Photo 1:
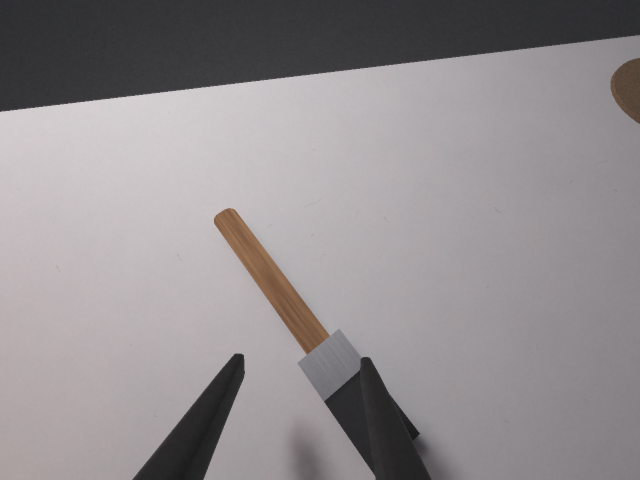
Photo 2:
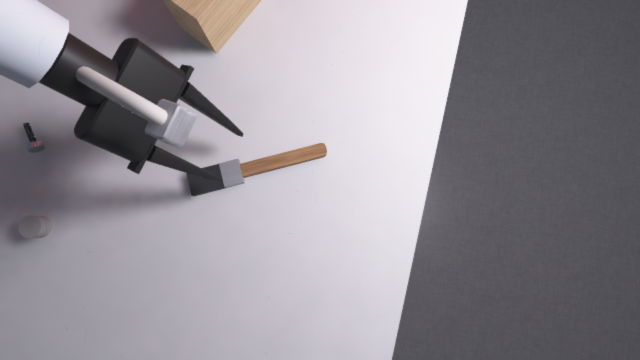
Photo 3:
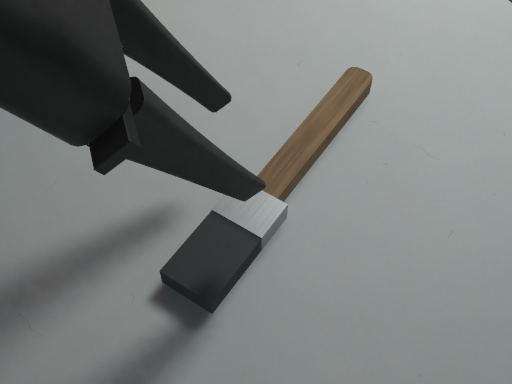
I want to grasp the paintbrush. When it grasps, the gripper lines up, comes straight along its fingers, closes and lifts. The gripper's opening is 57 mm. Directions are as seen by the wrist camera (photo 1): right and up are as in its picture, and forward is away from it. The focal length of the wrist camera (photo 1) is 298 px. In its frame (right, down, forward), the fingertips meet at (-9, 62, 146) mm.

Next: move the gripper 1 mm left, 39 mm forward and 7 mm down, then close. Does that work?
No.

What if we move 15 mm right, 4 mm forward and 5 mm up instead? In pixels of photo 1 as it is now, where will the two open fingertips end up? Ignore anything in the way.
(275, 351) and (388, 354)

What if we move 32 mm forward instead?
(257, 342) and (352, 345)
